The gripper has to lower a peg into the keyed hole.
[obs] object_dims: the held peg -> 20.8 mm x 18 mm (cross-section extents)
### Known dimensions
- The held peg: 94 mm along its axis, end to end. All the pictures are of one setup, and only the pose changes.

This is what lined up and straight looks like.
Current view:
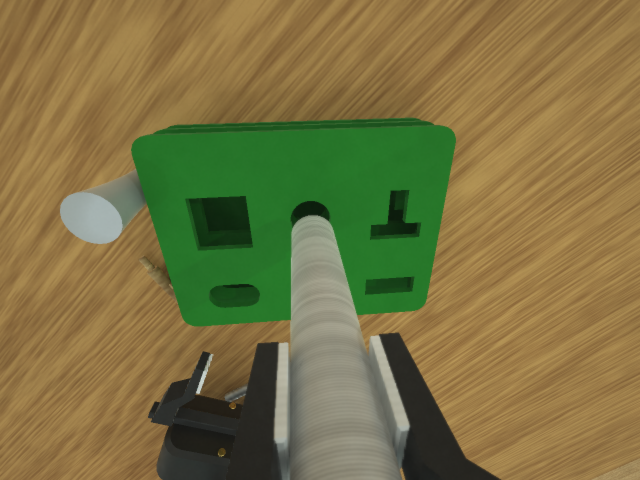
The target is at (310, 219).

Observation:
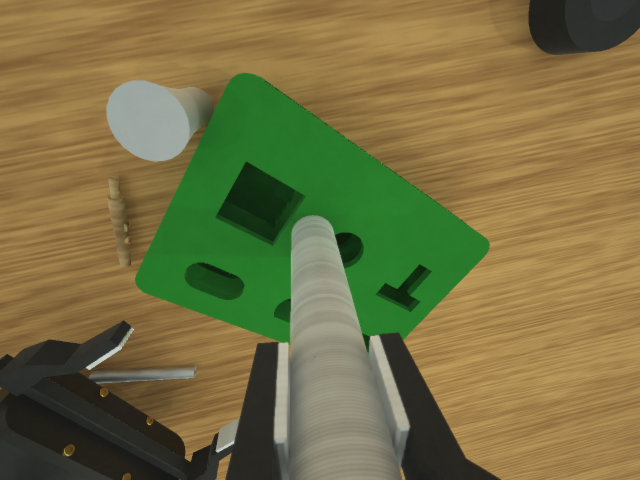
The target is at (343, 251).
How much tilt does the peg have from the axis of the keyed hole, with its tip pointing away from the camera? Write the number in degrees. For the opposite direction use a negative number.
1

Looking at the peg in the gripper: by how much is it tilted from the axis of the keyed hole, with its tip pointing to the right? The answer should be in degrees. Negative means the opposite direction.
3
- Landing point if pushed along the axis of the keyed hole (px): (312, 233)
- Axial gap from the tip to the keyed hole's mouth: 1 mm
